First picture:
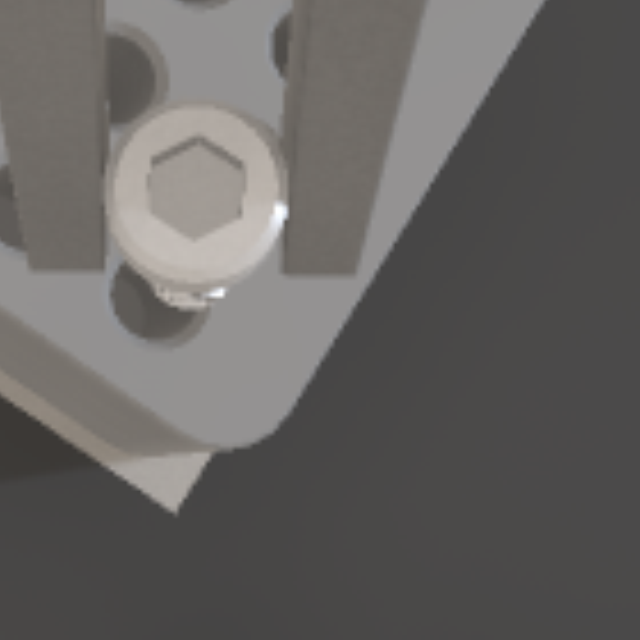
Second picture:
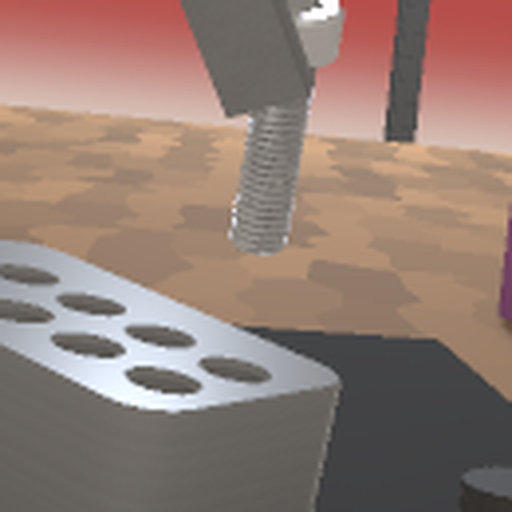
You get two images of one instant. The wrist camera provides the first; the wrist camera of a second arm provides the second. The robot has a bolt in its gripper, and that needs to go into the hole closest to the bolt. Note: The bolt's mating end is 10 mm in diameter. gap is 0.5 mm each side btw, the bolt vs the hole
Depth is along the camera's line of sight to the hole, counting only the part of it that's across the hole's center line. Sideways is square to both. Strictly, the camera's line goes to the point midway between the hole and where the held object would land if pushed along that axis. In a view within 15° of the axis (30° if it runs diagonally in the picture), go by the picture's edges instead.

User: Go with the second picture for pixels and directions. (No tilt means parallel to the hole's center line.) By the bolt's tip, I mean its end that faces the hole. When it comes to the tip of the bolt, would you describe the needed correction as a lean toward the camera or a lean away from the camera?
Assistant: Toward
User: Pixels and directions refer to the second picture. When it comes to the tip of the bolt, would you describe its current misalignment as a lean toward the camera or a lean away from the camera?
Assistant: Away
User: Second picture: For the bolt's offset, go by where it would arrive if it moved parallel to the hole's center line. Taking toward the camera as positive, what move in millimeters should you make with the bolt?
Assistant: -3.6 mm
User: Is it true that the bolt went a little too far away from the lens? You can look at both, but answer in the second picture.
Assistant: No
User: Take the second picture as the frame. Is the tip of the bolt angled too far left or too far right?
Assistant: Too far right
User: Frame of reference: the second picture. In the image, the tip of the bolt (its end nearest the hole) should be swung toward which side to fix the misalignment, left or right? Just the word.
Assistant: left
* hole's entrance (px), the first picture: (157, 293)
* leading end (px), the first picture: (189, 264)
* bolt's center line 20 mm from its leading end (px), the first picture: (192, 234)
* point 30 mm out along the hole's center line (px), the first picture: (238, 261)
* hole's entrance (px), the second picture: (235, 369)
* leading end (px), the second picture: (257, 242)
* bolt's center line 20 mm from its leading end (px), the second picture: (275, 138)
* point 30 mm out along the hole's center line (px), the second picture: (268, 207)
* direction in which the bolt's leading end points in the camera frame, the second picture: [-0.15, 0.84, 0.52]
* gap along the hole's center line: 24.3 mm
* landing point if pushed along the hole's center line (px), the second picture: (230, 374)
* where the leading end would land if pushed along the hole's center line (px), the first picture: (128, 290)
